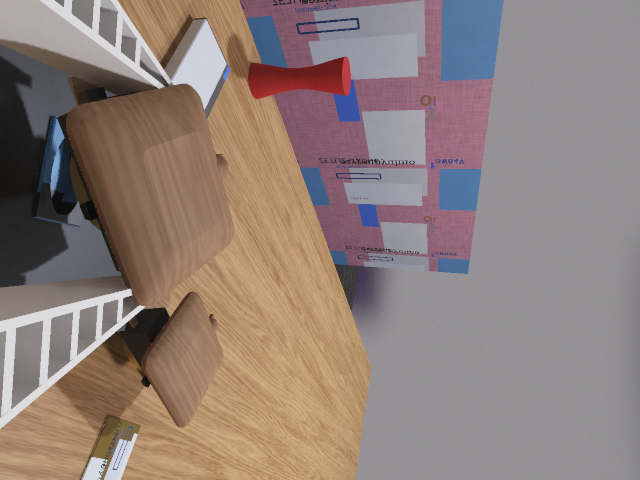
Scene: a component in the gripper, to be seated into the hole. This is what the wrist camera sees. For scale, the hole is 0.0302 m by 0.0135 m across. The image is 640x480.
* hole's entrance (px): (69, 173)
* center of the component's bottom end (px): (92, 192)
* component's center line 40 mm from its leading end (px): (184, 189)
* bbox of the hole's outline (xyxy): [50, 131, 86, 216]
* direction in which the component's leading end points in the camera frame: [-0.91, -0.03, 0.41]
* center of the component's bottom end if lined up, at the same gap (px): (93, 174)
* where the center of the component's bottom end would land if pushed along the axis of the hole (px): (67, 191)

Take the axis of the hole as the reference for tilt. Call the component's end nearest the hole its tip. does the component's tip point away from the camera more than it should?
yes

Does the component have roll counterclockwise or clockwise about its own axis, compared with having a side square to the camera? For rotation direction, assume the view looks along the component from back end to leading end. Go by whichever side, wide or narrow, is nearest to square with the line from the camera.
counterclockwise

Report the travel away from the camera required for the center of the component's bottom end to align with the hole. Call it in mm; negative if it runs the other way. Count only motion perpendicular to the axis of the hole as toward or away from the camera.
1.0

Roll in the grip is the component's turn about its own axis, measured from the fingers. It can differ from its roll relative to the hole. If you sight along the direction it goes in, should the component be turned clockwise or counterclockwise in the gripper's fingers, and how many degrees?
Clockwise, 26 degrees

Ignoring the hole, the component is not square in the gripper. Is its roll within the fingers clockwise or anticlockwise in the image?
Anticlockwise

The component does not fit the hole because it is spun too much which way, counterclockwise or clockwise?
counterclockwise

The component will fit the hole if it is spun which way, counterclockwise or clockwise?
clockwise

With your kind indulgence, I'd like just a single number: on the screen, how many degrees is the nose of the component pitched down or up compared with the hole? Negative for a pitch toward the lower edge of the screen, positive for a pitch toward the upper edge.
-3°
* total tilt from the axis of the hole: 8 degrees
